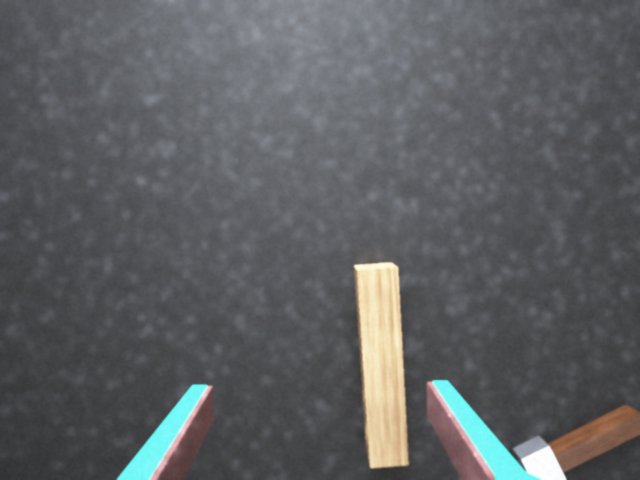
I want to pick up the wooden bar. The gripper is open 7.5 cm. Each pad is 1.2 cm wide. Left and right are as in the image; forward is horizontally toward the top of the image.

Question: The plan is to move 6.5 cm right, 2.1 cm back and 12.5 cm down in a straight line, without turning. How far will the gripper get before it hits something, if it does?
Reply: All the way
